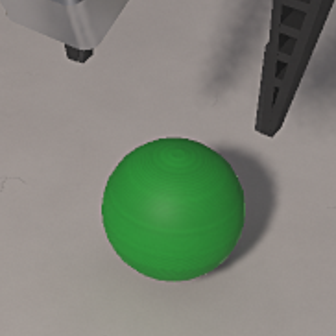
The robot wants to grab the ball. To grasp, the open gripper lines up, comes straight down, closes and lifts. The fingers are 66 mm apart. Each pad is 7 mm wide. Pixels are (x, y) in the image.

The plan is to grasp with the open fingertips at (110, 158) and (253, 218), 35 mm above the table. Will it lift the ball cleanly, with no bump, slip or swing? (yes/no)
yes
